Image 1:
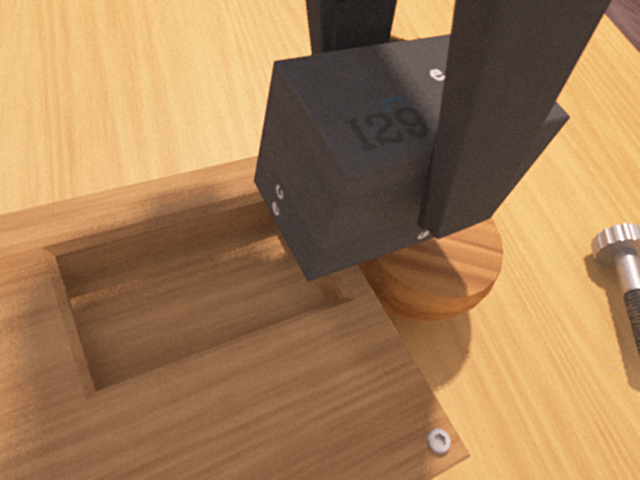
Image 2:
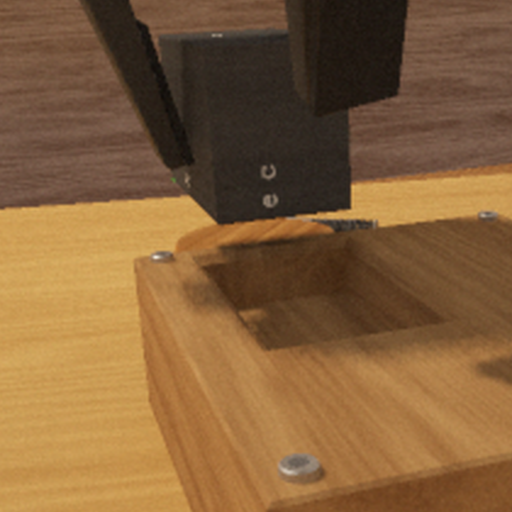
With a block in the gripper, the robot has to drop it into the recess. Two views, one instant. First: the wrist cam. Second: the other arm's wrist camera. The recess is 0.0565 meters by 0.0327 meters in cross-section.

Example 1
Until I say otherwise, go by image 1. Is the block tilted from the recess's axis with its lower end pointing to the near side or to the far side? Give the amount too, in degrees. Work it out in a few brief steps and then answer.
Lower end at (376, 201)
30 mm back along its center line: (420, 109)
If it were straight, that would be at (420, 109)
The difference has a component of 0.0 px to the near side
At about 3.24 px/mm, that's 0.0 / 3.24 = 0.0 mm
Its rear end leans asin(0.0 / 30) = 0° that way
Answer: 0 degrees
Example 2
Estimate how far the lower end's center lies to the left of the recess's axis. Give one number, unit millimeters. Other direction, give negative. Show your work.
Lower end at (376, 201), recess at (205, 273)
Gap along the axis ≈ 9.3 mm
Pushed straight in, it lands at (365, 223)
Its miss has a component of 138.0 px right
Scale that way ≈ 4.14 px/mm
Offset = 138.0 / 4.14 = 33.3 mm
Answer: -33.3
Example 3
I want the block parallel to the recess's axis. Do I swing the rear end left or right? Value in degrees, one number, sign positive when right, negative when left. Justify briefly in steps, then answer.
Lower end at (376, 201)
30 mm back along its center line: (420, 109)
If it were straight, that would be at (420, 109)
The difference has a component of 0.0 px left
At about 4.99 px/mm, that's 0.0 / 4.99 = 0.0 mm
Its rear end leans asin(0.0 / 30) = 0° that way
Answer: 0
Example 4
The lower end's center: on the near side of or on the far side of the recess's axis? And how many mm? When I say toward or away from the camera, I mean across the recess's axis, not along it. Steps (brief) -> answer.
Image 1: lower end at (376, 201), recess at (205, 273)
Image 2: lower end at (253, 193), recess at (313, 283)
Let g be the gap along the axis, d the offset away from image 1's camera, and s the offset to the right in image 1
s ≈ 33.3 mm
In image 1 it looks 19.9 mm out along the axis: 0.5 g + 0.83 d - 0.23 s = 19.9
In image 2 it looks 21.4 mm out along the axis: 0.95 g + 0.11 d + 0.28 s = 21.4
Solving: g = 9.5 mm, d = 27.5 mm
Answer: far side, 27.5 mm
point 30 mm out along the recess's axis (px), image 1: (211, 190)
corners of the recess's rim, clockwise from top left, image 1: (53, 251), (287, 189), (346, 294), (94, 388)
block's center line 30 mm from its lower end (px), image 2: (244, 59)
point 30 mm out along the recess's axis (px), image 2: (306, 126)
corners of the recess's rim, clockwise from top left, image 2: (201, 257), (343, 239), (456, 316), (272, 345)
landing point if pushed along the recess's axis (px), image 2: (256, 232)
